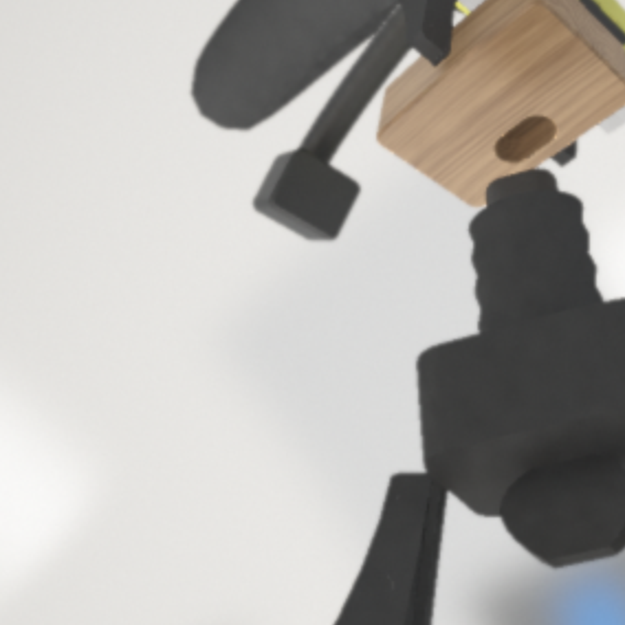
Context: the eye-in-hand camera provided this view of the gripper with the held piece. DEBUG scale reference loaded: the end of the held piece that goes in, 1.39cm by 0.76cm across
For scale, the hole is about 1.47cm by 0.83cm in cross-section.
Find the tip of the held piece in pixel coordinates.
(520, 185)
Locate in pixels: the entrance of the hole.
(525, 139)
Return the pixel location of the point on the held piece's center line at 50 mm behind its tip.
(558, 420)
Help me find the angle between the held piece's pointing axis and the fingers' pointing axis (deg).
15°
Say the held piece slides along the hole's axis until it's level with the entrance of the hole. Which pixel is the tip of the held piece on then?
(517, 125)
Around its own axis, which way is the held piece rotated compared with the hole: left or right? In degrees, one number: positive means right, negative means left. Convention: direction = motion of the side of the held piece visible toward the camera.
28
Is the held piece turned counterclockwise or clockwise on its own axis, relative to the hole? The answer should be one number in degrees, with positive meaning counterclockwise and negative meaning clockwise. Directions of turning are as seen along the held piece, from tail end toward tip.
-28
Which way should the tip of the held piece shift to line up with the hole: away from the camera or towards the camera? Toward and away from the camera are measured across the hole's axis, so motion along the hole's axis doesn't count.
Away
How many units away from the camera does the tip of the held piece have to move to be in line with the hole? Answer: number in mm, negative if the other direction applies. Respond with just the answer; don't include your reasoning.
4.2
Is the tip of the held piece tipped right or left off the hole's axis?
Left
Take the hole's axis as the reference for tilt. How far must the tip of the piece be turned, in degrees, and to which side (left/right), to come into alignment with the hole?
4 degrees, right
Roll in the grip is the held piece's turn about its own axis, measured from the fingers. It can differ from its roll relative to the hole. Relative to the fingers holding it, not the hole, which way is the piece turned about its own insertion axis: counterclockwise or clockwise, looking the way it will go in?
Counterclockwise
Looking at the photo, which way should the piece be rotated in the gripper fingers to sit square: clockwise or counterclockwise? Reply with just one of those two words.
clockwise
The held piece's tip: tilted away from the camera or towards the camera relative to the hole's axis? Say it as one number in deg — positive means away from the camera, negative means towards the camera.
-4
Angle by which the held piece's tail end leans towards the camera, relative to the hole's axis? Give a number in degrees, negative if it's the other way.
-4
